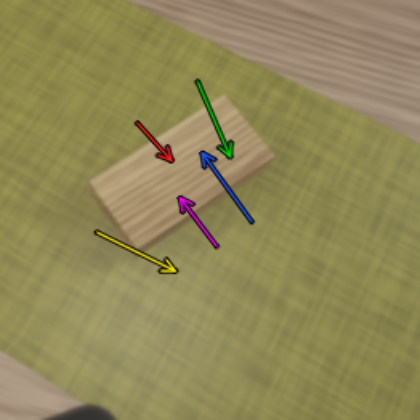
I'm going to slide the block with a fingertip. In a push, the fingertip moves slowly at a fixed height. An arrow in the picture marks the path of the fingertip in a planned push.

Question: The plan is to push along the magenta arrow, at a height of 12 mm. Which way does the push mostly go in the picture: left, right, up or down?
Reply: up

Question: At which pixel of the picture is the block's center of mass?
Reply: (180, 175)

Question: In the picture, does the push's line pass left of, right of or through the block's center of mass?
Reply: Left of it

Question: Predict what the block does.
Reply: It slides, and turns clockwise by about 15° (seen from above).
